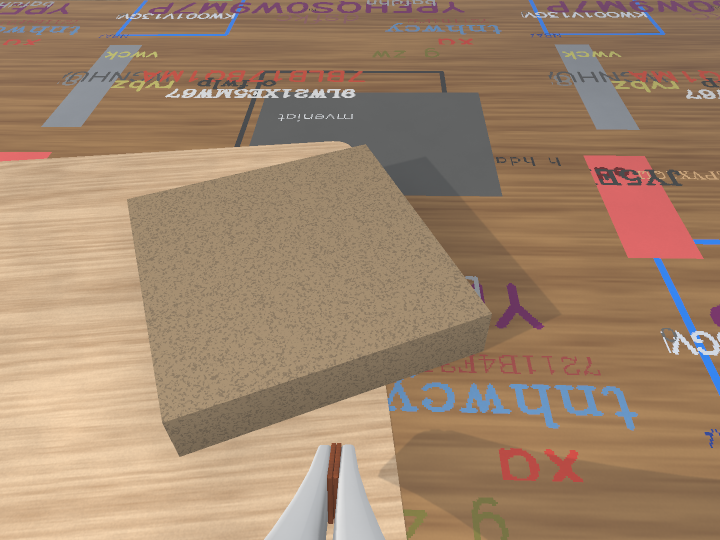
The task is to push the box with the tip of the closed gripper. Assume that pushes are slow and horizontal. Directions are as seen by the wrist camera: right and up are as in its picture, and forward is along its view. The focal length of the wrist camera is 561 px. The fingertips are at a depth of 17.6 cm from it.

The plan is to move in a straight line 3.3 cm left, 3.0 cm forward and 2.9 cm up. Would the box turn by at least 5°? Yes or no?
Yes

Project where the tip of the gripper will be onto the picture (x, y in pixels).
(249, 357)

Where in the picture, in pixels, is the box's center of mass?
(291, 269)
